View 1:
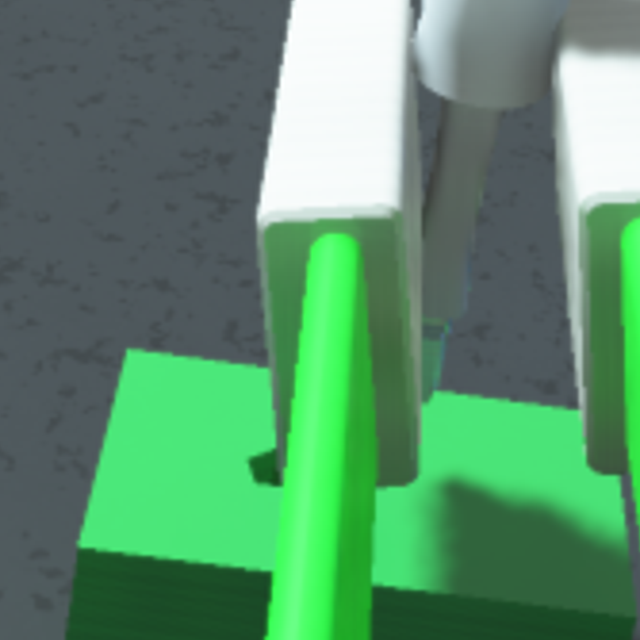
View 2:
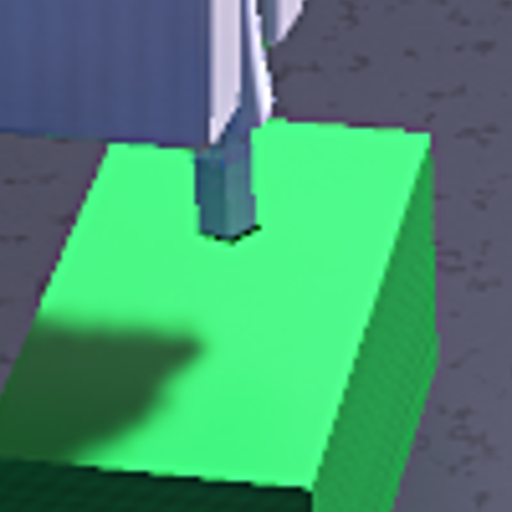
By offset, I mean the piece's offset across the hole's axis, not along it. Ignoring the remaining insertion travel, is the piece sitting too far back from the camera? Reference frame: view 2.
No.
